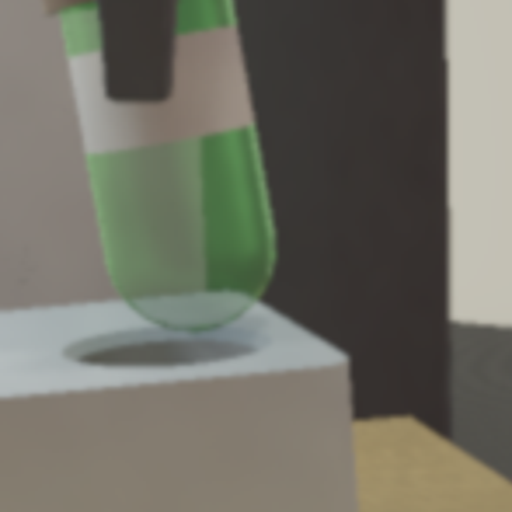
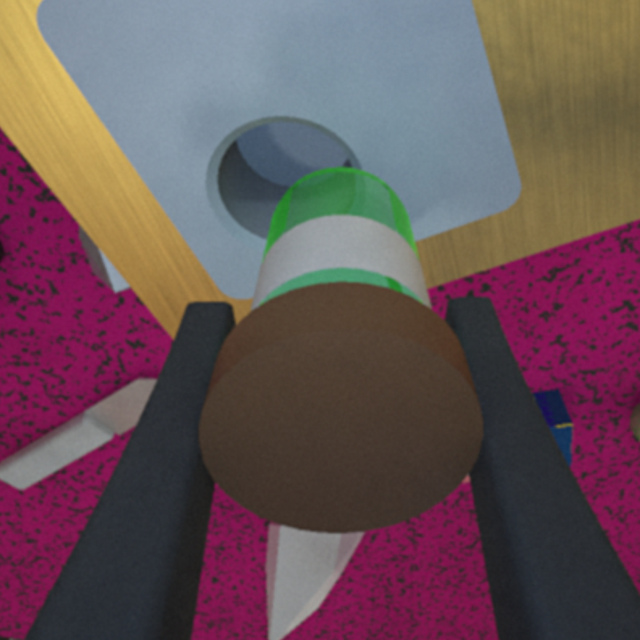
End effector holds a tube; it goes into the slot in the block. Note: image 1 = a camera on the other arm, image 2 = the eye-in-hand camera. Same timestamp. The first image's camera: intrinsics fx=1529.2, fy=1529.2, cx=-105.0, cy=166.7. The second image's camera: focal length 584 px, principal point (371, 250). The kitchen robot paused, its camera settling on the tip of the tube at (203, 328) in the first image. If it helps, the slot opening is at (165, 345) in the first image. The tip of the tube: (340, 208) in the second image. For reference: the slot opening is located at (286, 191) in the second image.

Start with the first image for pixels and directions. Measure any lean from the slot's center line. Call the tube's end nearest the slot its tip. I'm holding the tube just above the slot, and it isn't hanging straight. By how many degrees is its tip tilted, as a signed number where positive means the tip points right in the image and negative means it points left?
6°
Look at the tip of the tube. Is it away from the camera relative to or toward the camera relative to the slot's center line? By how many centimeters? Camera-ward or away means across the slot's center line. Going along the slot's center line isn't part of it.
away, 1.00 cm
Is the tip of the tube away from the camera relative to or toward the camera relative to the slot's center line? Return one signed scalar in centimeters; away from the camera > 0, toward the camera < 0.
1.00
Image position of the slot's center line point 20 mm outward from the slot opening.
(155, 218)
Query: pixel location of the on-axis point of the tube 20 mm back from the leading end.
(181, 207)
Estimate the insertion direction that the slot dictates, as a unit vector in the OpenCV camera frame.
[0.09, 0.99, 0.07]
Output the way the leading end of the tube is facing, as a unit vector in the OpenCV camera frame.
[0.19, 0.98, 0.03]
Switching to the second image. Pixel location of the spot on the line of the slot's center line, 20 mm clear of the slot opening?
(278, 246)
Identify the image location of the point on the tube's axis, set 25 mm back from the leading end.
(341, 269)
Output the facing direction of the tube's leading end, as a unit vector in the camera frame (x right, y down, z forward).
[-0.05, -0.48, 0.87]
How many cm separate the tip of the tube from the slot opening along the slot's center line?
0.04 cm
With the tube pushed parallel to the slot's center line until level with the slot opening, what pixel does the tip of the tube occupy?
(340, 207)
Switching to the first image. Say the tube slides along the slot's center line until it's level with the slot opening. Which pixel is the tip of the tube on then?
(204, 331)
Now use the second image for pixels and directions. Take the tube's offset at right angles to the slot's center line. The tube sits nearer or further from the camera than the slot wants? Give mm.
Further, 3.0 mm.
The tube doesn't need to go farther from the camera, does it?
No, it doesn't.
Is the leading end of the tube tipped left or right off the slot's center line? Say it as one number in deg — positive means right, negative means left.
1
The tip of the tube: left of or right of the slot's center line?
right
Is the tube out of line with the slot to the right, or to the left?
right
